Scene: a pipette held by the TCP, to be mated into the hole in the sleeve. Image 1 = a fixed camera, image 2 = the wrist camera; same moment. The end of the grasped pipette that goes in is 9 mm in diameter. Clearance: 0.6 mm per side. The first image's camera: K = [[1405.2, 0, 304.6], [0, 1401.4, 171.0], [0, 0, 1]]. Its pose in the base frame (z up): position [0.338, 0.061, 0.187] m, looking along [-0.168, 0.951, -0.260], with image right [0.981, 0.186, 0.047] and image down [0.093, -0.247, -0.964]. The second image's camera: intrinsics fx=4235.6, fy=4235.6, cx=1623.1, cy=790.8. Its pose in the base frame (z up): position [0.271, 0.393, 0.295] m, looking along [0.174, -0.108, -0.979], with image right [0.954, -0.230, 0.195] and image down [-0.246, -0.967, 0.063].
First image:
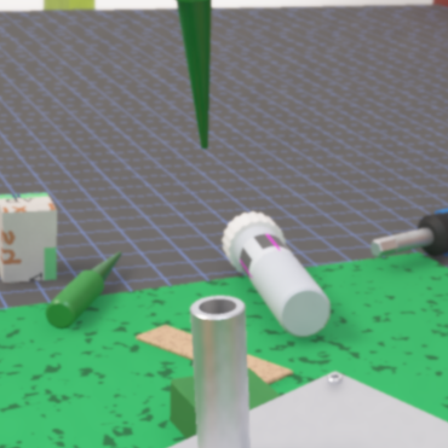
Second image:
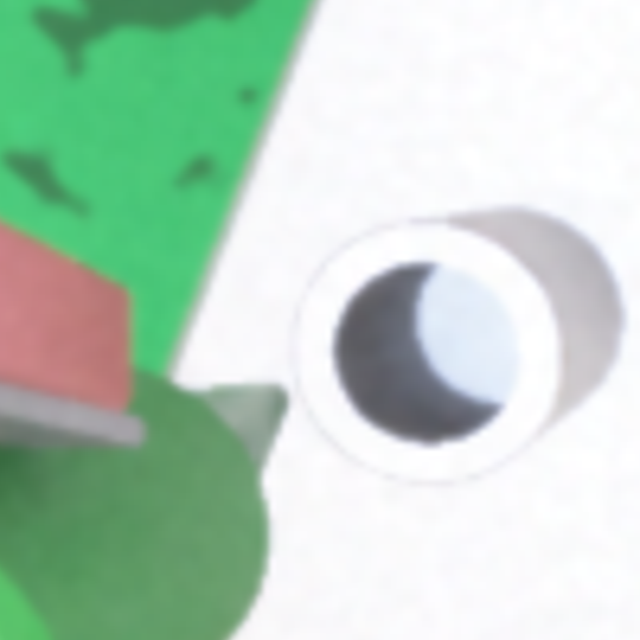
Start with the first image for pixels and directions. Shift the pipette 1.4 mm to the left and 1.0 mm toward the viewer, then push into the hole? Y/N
No. That move goes the wrong way. Swing the pipette's back end 3° away from the viewer, pivoting on its leading end. Move the pipette 1.4 mm to the right and 1.0 mm toward the viewer. Then push it straight in.
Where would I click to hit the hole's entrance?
(217, 306)
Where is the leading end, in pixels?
(204, 147)
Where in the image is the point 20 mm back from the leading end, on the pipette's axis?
(199, 74)
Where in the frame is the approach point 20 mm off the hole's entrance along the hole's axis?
(214, 237)
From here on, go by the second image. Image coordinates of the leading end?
(270, 399)
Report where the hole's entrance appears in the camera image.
(427, 353)
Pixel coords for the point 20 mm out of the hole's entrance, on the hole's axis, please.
(380, 373)
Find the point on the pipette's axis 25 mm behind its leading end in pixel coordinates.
(174, 471)
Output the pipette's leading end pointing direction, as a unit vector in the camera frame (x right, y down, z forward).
[-0.16, -0.20, 0.97]
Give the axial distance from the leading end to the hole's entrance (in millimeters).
44.5
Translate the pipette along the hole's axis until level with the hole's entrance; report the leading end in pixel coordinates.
(395, 350)
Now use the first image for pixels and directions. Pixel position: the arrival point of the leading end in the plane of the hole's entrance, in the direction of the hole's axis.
(212, 305)
